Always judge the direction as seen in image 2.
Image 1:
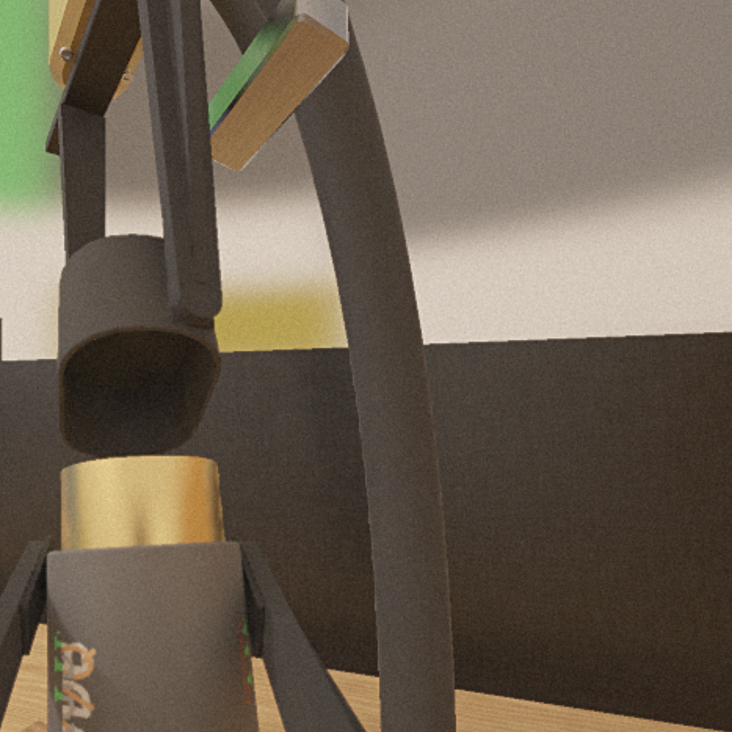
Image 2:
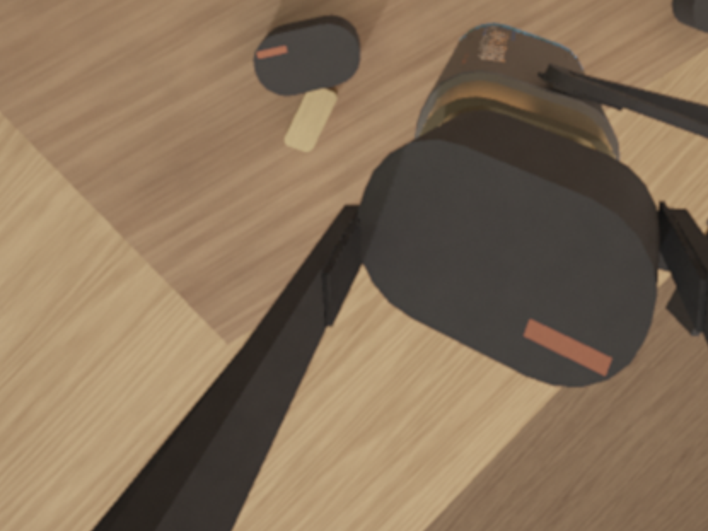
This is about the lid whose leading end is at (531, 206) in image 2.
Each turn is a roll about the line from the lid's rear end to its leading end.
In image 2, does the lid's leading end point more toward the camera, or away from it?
away
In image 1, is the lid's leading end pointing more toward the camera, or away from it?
toward
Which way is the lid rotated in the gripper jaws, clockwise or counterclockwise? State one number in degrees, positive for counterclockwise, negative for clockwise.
-17
